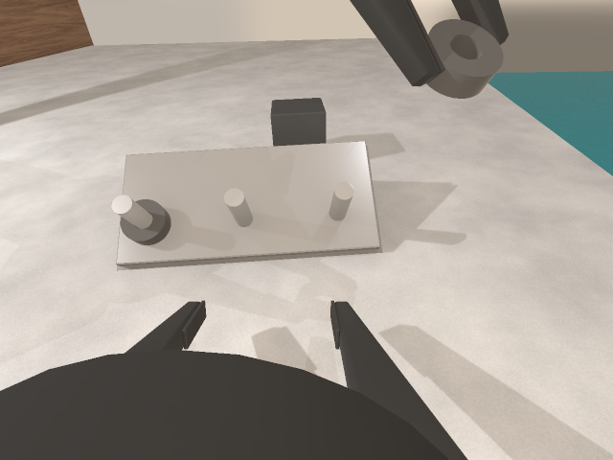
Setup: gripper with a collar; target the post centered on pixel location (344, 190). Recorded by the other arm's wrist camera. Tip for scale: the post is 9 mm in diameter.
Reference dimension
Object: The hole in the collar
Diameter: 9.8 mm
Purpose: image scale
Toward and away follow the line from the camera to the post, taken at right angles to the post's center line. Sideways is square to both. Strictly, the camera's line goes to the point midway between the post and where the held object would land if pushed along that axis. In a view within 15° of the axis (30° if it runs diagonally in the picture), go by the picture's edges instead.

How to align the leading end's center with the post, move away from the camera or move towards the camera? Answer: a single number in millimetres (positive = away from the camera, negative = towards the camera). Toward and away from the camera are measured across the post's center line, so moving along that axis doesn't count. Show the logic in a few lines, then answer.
Leading end at (450, 70), post at (344, 190)
Gap along the axis ≈ 55.8 mm
Pushed straight on, it lands at (399, 161)
Its miss has a component of 48.4 px away from the camera
Scale that way ≈ 1.95 px/mm
Offset = 48.4 / 1.95 = 24.8 mm
Answer: -24.8
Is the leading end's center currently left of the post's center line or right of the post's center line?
right
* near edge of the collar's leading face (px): (441, 95)
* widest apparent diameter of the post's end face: 20 px
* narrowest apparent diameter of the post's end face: 18 px
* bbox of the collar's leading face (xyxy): [415, 44, 484, 99]
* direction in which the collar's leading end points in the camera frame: [-0.13, 0.37, 0.92]
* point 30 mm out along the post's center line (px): (354, 156)
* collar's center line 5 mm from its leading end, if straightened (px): (457, 57)
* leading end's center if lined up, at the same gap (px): (367, 112)
